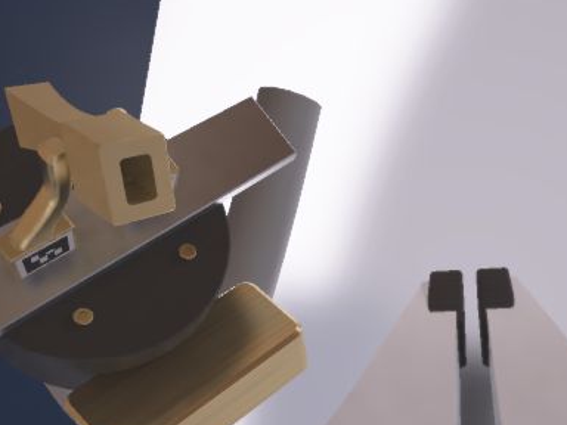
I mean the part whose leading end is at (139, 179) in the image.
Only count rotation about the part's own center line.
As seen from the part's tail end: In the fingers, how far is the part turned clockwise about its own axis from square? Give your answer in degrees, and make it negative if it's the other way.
-16

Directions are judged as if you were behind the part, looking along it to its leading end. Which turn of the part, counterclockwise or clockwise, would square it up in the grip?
clockwise

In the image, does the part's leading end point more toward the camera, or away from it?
toward

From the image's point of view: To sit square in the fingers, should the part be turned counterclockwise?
yes
